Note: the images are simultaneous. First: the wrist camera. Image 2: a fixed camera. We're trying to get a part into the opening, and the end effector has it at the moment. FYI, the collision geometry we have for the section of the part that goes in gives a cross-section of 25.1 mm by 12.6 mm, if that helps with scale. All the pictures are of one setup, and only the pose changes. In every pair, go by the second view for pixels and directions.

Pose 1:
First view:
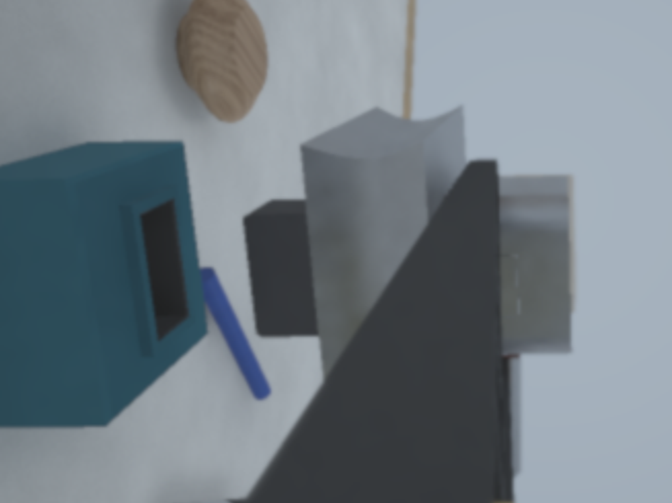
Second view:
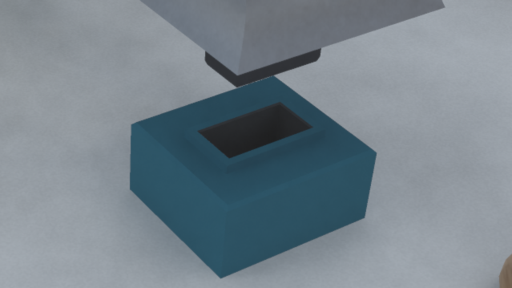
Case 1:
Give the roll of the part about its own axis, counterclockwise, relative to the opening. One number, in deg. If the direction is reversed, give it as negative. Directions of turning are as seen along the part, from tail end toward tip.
0

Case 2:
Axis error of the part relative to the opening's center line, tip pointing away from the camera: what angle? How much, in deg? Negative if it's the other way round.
0

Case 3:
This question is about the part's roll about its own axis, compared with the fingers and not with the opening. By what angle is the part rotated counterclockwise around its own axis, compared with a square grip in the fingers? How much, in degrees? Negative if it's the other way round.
-19
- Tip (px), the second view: [262, 62]
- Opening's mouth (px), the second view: [255, 129]
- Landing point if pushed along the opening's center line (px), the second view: [255, 129]

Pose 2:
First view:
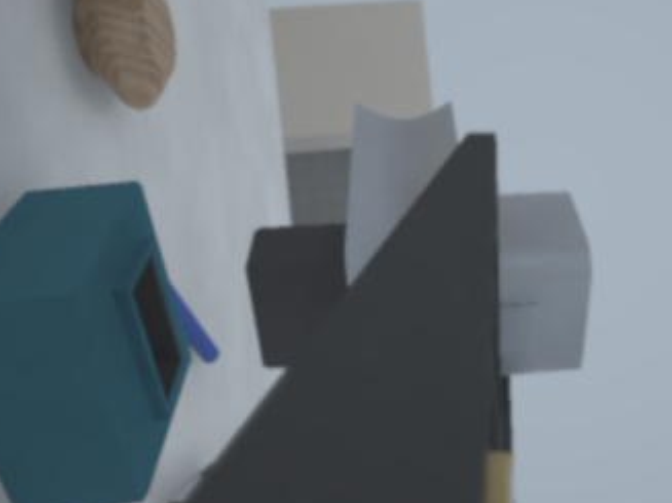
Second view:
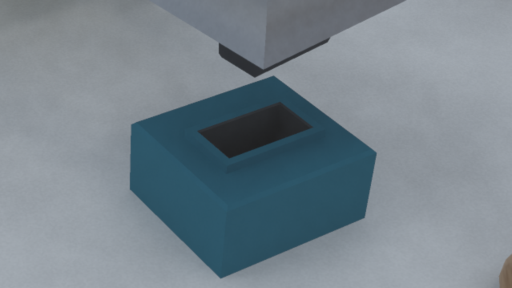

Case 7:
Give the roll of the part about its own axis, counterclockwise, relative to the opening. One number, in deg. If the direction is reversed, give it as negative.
5

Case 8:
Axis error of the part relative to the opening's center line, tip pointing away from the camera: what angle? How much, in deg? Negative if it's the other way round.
2

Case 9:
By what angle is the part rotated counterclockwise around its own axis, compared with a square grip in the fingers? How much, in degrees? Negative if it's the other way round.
0
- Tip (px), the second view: [274, 49]
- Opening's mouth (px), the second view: [255, 129]
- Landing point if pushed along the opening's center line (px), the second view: [267, 118]
